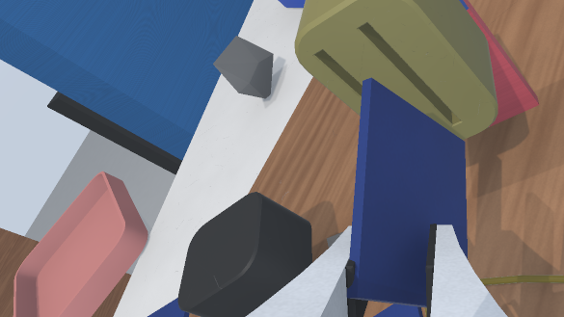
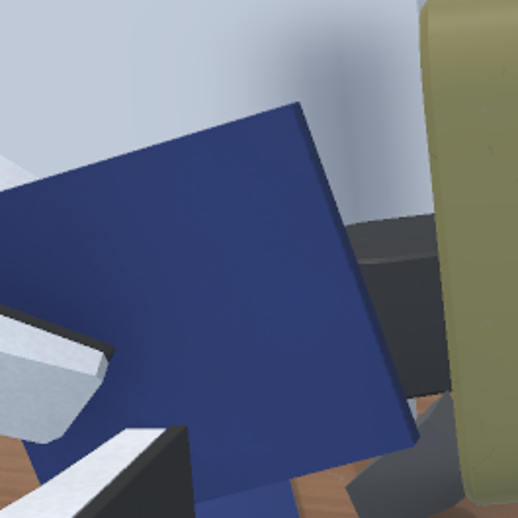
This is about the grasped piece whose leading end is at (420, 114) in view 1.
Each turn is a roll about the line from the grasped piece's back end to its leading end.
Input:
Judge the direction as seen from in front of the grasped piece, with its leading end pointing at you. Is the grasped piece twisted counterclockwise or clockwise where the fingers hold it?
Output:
clockwise

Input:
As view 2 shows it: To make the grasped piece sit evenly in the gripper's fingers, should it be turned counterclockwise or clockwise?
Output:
counterclockwise

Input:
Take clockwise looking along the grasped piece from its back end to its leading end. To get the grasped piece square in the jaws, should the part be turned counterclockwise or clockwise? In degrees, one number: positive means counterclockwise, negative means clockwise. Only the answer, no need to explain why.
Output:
-30.6

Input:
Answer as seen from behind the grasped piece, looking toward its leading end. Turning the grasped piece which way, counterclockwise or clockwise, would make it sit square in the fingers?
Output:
clockwise

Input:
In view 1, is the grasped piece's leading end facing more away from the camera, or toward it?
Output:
away
